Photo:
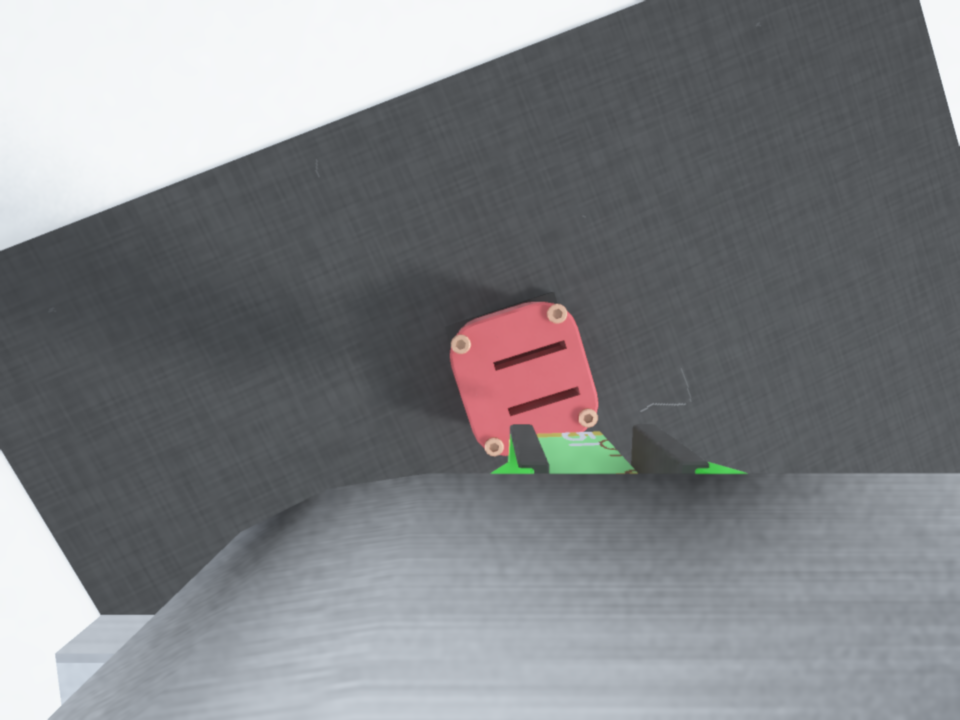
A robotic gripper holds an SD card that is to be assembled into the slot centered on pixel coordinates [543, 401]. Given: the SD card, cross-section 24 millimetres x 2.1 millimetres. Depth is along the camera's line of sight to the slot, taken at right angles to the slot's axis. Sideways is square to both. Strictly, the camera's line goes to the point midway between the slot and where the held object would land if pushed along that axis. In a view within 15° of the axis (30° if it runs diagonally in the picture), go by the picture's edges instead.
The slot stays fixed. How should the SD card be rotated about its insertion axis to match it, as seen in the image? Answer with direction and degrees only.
counterclockwise 18 degrees
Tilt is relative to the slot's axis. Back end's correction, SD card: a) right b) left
b
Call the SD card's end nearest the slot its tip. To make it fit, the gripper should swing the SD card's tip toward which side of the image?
Right
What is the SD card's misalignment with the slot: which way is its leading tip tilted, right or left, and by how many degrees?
Left, 2 degrees
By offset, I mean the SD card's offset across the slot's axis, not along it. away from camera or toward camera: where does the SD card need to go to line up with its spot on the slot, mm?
toward camera, 5.6 mm
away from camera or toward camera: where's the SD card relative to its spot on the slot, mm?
away from camera, 5.6 mm
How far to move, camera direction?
5.6 mm toward the camera.
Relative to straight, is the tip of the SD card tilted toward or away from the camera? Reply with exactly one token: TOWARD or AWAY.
TOWARD
